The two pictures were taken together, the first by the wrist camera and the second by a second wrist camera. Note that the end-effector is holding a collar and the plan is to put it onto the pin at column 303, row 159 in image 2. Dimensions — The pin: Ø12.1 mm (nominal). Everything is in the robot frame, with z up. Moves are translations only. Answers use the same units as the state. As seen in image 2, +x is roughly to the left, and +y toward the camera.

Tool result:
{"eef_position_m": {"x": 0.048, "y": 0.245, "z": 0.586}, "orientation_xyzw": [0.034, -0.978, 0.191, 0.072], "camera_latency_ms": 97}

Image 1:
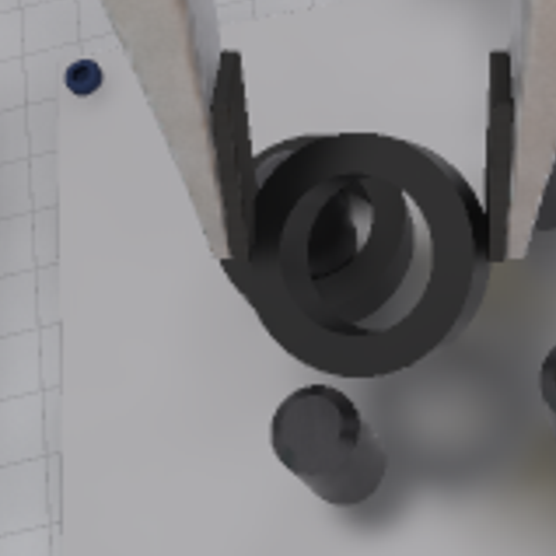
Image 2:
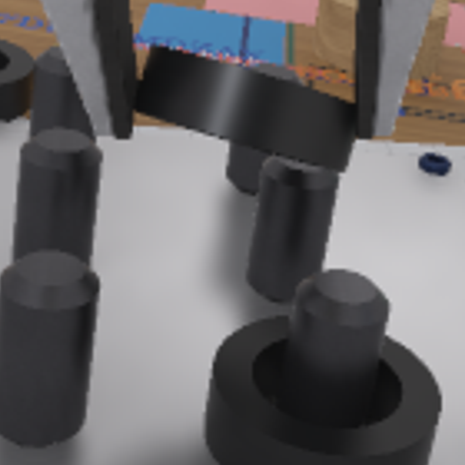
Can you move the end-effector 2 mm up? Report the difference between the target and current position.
{"x": 0.000, "y": 0.000, "z": 0.002}
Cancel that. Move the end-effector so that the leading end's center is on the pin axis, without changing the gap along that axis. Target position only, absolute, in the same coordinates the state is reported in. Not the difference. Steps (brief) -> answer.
Now at {"x": 0.048, "y": 0.245, "z": 0.586}
Move by {"x": -0.010, "y": -0.020, "z": 0.000}
x: 0.048 - 0.010 = 0.038
y: 0.245 - 0.020 = 0.225
z: 0.586 + 0.000 = 0.586
Answer: {"x": 0.038, "y": 0.225, "z": 0.586}
